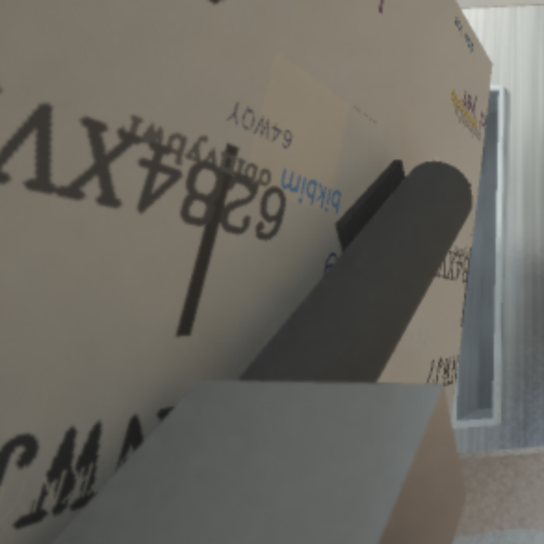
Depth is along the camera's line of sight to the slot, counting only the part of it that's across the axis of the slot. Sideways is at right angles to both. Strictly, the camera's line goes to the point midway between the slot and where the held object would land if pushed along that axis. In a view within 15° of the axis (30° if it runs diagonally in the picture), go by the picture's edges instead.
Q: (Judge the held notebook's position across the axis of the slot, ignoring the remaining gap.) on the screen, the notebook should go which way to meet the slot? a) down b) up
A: b

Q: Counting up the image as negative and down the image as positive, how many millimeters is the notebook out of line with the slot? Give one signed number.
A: +3.6 mm

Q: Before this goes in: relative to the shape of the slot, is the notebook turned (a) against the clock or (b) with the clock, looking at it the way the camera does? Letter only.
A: b

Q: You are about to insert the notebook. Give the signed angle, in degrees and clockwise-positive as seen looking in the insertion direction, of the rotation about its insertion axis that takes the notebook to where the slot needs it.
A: -5°

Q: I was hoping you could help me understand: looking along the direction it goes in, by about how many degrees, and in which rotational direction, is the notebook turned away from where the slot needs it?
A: 5° clockwise

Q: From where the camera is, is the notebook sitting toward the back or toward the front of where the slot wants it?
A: front

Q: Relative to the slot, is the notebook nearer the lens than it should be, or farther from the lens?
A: Nearer

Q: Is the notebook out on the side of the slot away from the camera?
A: No
